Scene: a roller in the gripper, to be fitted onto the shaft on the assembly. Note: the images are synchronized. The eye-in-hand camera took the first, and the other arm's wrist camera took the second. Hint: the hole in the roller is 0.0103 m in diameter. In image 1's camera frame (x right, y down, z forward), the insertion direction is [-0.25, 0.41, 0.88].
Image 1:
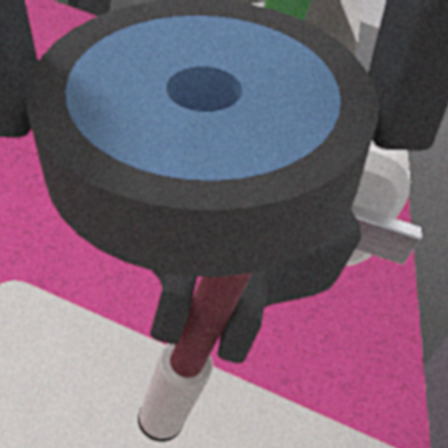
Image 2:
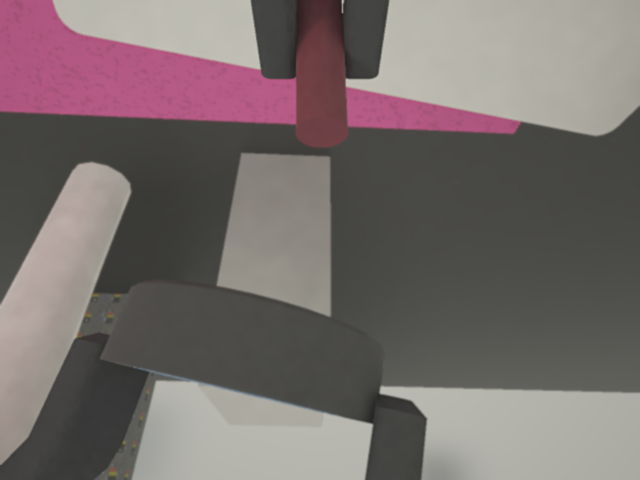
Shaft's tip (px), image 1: [233, 257]
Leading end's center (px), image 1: [203, 163]
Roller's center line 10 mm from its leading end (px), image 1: [204, 103]
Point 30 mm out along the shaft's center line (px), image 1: [281, 152]
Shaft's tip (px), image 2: [322, 132]
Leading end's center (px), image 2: [260, 325]
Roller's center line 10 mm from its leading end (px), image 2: [245, 380]
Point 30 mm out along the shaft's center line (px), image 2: [325, 290]
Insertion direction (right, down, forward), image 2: [-0.02, -0.94, 0.34]
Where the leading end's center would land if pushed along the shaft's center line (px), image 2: [266, 167]
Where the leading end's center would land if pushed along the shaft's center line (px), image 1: [165, 286]

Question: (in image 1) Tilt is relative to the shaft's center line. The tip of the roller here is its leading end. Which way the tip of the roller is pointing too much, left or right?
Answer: It points too much to the right.

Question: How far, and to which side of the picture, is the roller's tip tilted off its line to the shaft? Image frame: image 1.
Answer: 14° to the right

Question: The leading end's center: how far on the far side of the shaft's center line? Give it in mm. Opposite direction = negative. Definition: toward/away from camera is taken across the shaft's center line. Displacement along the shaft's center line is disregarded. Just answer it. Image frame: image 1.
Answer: -13.2

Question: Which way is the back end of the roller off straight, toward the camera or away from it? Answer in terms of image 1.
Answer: Away from the camera, by 3°.

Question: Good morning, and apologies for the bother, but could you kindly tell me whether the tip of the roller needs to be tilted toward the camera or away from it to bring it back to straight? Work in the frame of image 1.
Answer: Away
